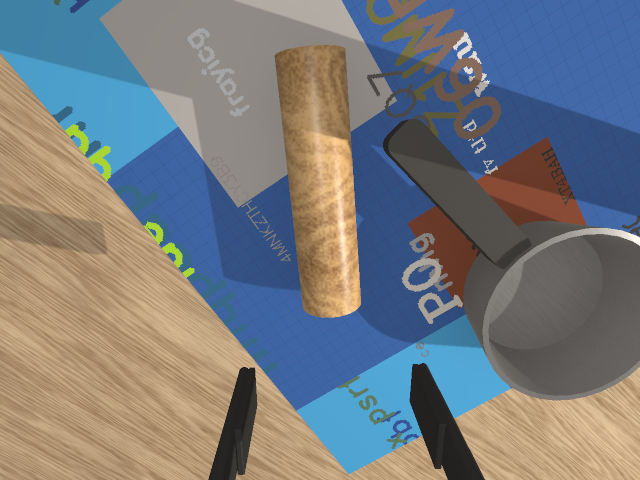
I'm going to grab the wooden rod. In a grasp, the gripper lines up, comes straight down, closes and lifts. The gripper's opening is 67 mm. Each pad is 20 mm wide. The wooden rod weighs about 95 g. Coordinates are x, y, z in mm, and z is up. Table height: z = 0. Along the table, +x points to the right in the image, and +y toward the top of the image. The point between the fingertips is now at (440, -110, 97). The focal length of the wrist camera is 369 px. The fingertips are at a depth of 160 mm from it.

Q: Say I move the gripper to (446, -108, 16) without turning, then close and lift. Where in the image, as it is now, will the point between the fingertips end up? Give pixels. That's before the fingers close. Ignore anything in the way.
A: (334, 297)

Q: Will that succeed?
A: Yes.
